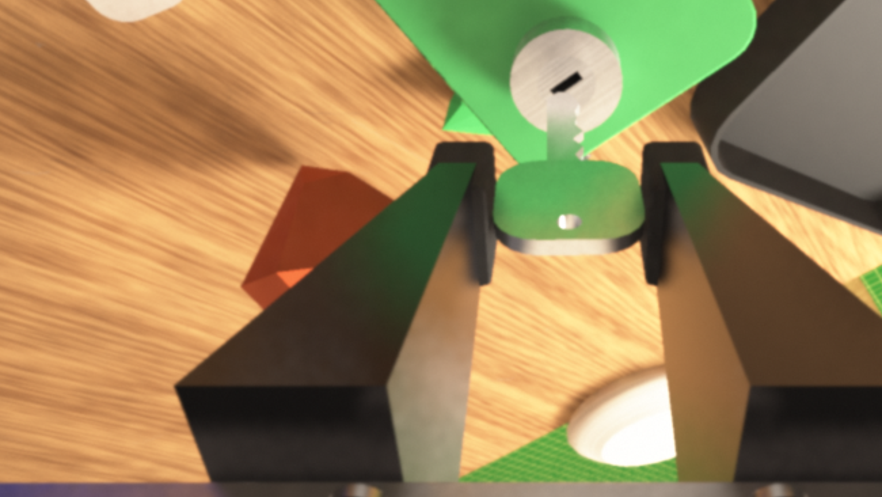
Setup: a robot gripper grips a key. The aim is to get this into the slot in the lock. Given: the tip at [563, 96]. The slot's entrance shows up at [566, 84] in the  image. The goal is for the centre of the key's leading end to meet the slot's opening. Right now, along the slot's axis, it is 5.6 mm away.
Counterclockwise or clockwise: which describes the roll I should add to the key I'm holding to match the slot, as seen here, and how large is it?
Counterclockwise, 36°.
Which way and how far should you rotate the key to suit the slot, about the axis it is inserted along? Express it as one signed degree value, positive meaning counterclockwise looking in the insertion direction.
+36°
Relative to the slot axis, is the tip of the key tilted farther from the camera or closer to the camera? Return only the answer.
closer
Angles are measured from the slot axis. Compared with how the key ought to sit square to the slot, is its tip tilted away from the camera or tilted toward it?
Toward it
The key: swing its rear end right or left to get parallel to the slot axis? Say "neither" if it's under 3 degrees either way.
neither
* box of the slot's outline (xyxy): [549, 70, 583, 97]
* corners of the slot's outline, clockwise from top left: [549, 89], [577, 70], [583, 78], [555, 97]
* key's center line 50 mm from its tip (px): [569, 227]
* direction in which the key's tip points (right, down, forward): [-0.02, -0.56, 0.83]
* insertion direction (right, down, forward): [0.00, -0.53, 0.85]
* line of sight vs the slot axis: 22 degrees
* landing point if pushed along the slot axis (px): [563, 86]
